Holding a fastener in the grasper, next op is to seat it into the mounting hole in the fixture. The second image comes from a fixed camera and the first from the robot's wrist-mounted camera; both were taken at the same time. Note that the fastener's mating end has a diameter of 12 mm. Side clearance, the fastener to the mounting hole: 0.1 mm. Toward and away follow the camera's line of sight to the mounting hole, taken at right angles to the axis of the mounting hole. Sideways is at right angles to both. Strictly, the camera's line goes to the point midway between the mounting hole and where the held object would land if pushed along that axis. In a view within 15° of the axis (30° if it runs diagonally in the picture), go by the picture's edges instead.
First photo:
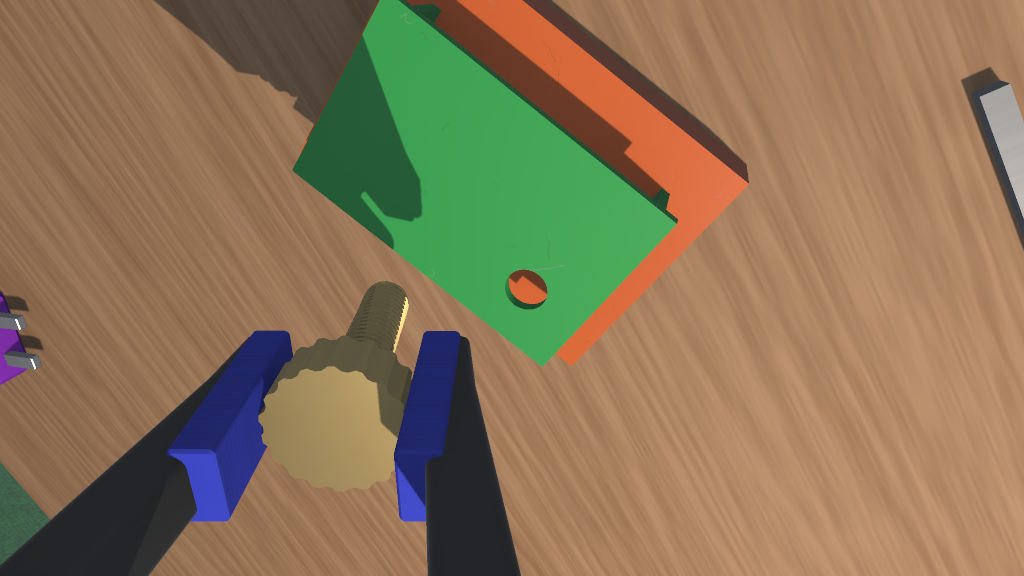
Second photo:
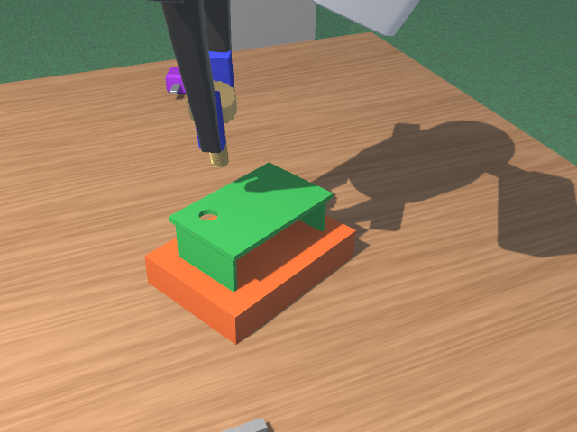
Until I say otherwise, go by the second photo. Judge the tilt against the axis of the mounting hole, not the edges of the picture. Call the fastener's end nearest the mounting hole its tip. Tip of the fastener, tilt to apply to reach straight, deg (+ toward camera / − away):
16°

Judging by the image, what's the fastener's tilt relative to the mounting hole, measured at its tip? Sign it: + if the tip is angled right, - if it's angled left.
4°

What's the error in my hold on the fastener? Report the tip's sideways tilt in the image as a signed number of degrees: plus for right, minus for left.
4°

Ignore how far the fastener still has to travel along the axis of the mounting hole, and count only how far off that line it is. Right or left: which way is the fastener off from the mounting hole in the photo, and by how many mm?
Right, 9 mm

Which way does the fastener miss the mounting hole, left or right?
right

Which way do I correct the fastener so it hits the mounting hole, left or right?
left

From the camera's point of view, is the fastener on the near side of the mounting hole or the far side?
The far side.

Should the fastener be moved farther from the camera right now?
No

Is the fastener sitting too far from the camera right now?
Yes
